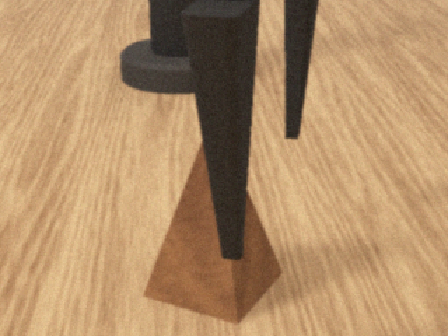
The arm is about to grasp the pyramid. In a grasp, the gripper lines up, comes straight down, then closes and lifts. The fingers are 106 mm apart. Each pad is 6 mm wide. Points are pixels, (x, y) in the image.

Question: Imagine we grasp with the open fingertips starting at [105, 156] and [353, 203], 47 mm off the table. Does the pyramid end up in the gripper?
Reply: Yes.
